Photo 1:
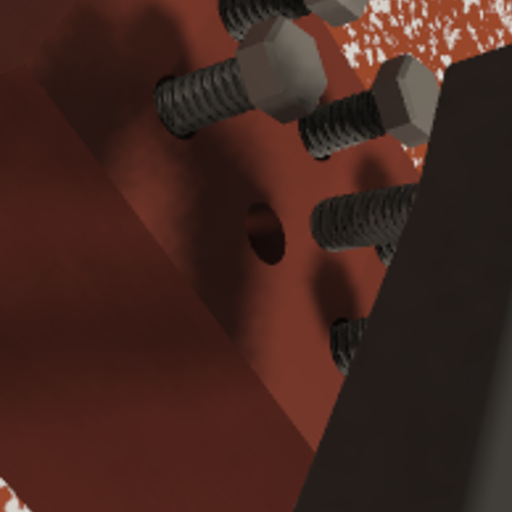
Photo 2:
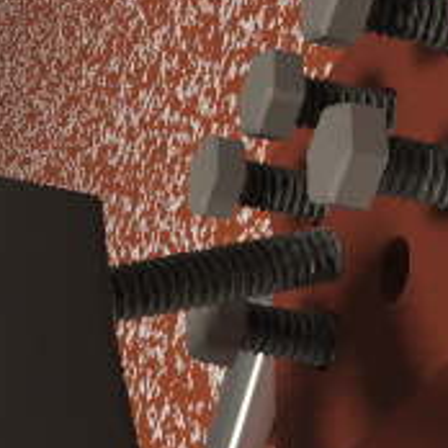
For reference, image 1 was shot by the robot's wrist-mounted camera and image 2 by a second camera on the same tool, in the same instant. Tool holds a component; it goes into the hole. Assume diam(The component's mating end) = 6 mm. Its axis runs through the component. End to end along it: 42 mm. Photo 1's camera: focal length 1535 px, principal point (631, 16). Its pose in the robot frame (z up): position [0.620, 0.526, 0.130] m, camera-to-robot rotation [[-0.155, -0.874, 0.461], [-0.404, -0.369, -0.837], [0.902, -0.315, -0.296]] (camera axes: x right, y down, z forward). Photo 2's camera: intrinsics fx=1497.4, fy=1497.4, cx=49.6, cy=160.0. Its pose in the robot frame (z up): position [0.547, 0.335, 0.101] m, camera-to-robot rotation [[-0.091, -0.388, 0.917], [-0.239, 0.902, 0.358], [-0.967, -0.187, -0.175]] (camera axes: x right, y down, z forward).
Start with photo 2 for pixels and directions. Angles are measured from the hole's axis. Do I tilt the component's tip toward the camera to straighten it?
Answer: Yes.
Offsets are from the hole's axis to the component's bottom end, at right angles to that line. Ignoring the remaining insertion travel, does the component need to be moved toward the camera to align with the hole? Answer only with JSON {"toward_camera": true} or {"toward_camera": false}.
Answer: {"toward_camera": false}
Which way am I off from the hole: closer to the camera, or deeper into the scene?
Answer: Closer to the camera.
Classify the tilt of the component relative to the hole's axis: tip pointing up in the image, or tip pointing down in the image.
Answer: up
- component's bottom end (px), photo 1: (329, 224)
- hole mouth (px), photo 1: (266, 233)
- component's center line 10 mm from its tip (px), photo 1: (392, 214)
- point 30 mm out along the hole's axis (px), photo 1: (507, 154)
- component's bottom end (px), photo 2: (331, 253)
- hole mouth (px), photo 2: (394, 269)
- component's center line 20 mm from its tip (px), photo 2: (150, 287)
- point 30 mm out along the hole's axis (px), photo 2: (118, 217)
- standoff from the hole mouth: 8 mm
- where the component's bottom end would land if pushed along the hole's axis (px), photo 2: (400, 266)
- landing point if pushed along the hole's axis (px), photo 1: (271, 243)
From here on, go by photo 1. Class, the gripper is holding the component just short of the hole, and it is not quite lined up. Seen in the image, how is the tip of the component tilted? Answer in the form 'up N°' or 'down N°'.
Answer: up 6°
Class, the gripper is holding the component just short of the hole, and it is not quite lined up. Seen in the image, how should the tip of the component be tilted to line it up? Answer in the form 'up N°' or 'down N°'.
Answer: down 6°
